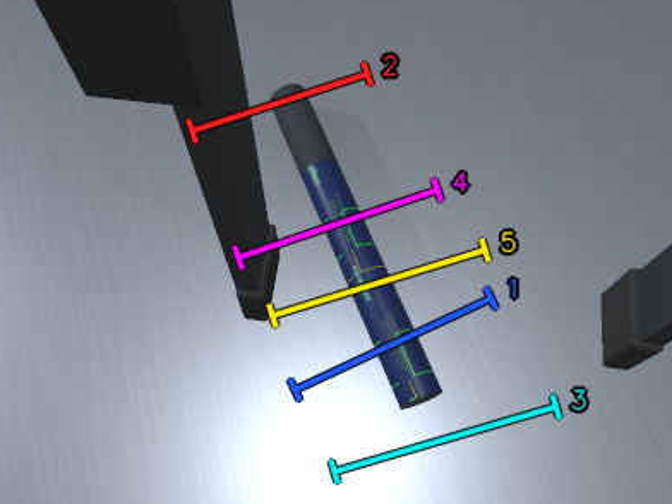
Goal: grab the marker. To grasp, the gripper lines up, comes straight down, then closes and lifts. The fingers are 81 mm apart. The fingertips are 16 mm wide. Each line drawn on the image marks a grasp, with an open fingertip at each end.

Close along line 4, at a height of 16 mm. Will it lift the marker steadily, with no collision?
No.
